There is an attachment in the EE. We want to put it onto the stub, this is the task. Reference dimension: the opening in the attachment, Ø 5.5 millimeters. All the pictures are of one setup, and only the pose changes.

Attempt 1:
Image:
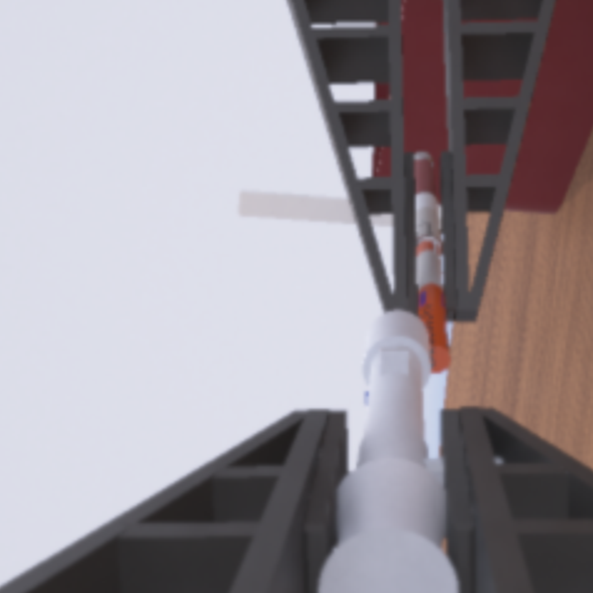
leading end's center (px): (397, 340)
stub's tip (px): (435, 360)

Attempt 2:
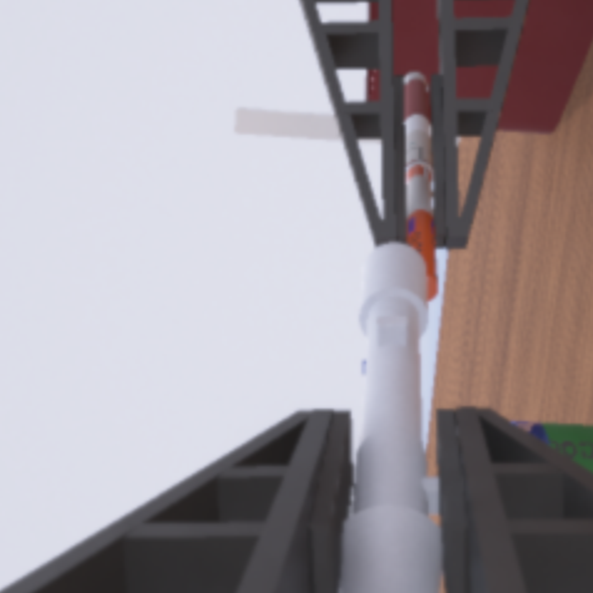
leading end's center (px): (394, 271)
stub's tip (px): (423, 288)

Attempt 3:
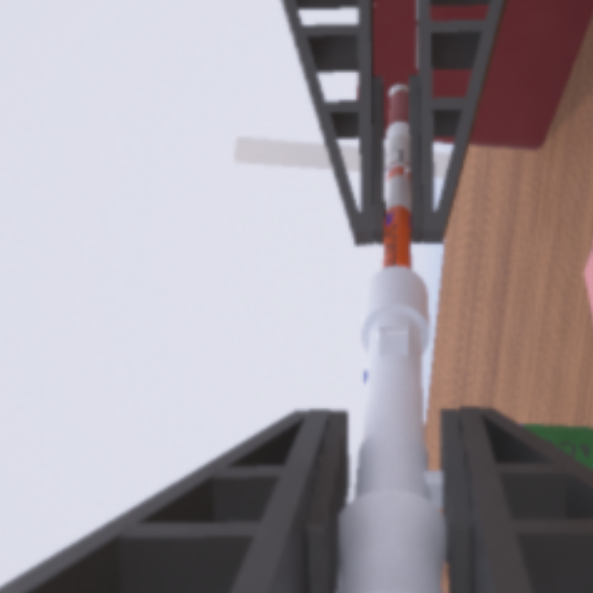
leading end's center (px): (396, 294)
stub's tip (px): (397, 275)

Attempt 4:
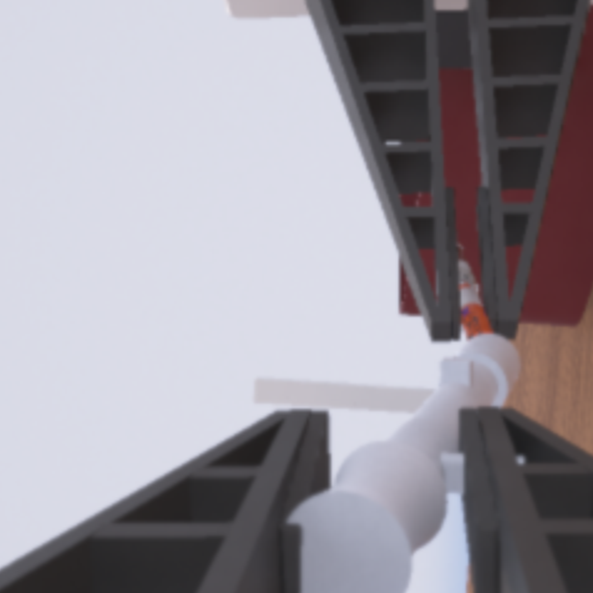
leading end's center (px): (489, 364)
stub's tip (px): (482, 344)

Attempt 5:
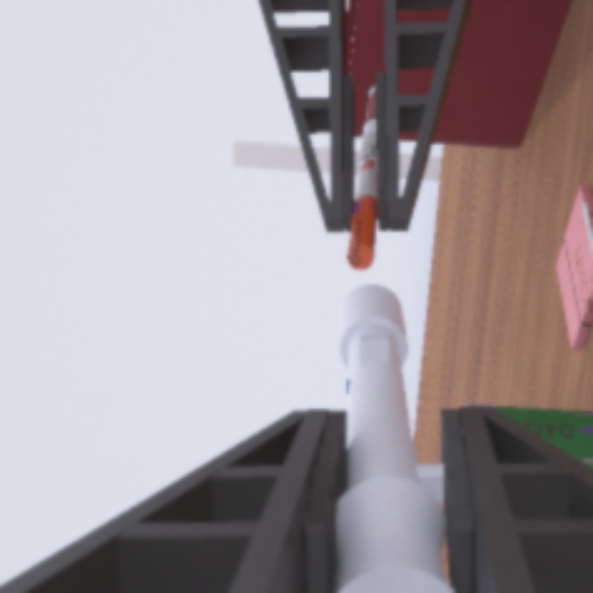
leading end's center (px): (371, 313)
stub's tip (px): (360, 257)

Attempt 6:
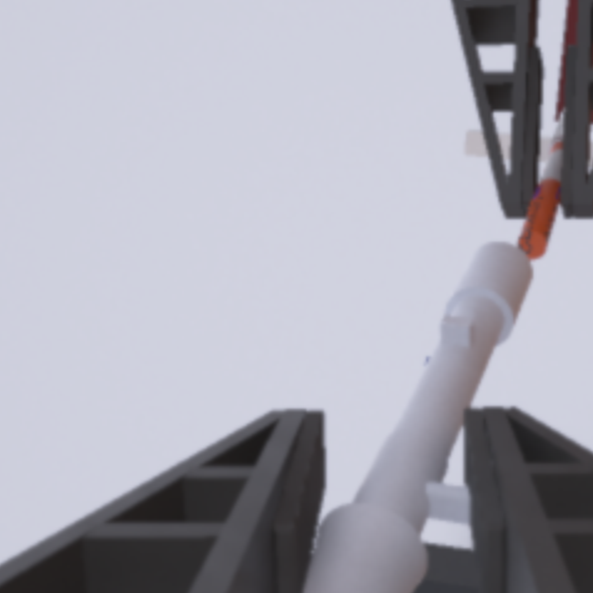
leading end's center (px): (501, 269)
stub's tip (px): (531, 245)

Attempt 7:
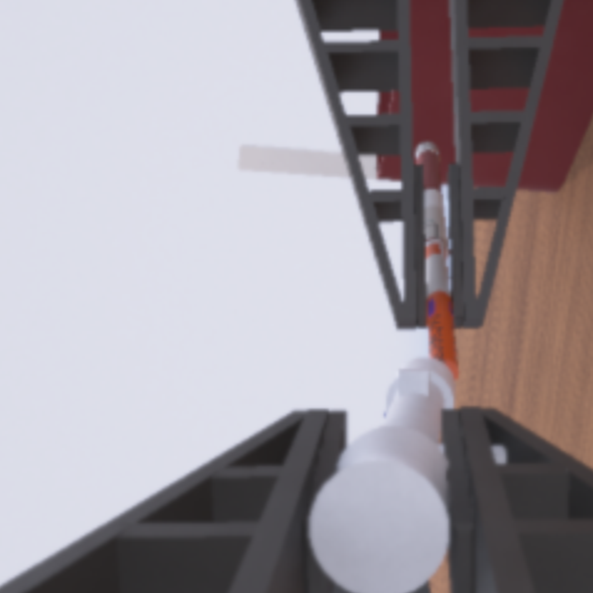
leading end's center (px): (424, 387)
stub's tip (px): (444, 373)
